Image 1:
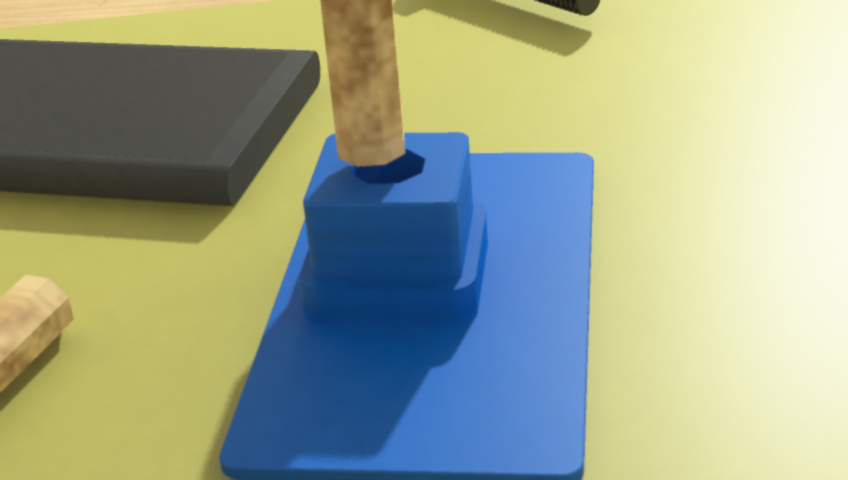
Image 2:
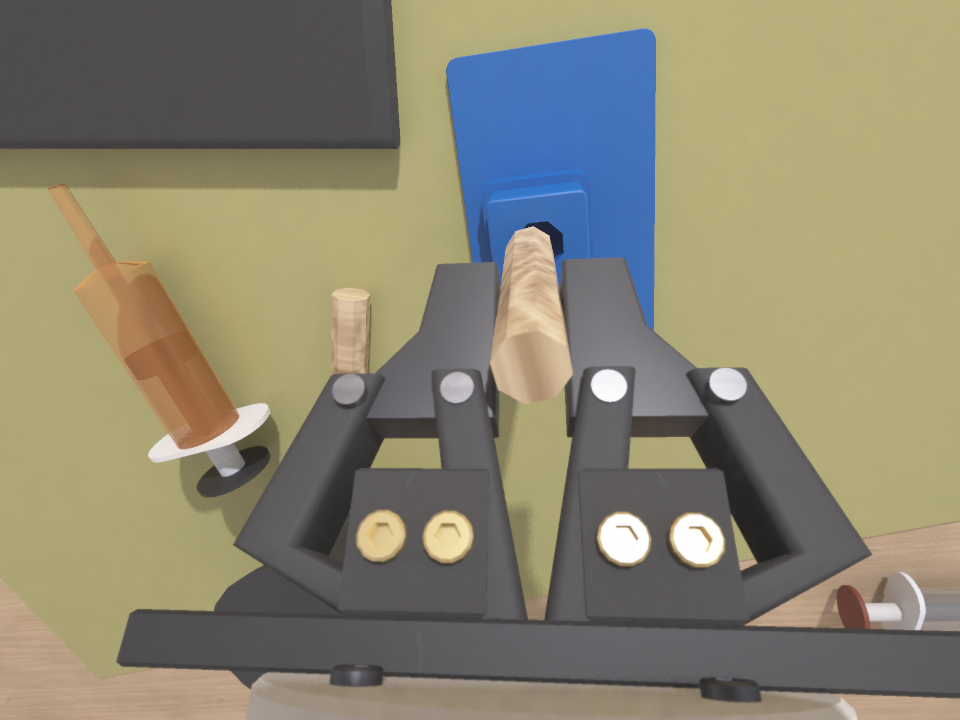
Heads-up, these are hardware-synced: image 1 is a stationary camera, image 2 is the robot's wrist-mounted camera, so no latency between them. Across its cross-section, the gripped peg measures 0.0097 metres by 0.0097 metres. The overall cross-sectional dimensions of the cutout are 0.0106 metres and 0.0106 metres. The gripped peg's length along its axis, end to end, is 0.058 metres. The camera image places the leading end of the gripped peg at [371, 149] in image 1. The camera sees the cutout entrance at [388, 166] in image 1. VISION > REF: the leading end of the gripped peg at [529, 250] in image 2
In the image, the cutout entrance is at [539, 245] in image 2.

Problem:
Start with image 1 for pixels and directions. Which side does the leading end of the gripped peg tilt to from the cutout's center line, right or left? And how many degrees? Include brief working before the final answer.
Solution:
Leading end at [371, 149]
20 mm back along its center line: [358, 21]
If it were straight, that would be at [358, 21]
The difference has a component of 0.0 px right
At about 7.24 px/mm, that's 0.0 / 7.24 = 0.0 mm
Its back end leans asin(0.0 / 20) = 0° that way
=> 0°

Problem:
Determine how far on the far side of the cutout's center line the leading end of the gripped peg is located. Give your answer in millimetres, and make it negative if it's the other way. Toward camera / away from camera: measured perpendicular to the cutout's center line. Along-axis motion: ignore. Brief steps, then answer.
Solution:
Image 1: leading end at [371, 149], cutout at [388, 166]
Image 2: leading end at [529, 250], cutout at [539, 245]
Let g be the gap along the axis, d the offset away from image 1's camera, and s the offset to the right in image 1
s ≈ -2.2 mm
In image 1 it looks 2.6 mm out along the axis: 0.88 g + 0.47 d = 2.6
In image 2 it looks 0.7 mm out along the axis: 0.25 g - 0.95 d - 0.18 s = 0.7
Solving: g = 2.7 mm, d = 0.4 mm
=> 0.4
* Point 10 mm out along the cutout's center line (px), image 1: [382, 104]
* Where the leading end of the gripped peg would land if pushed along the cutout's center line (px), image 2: [529, 246]
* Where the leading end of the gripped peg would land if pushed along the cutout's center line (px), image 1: [373, 166]
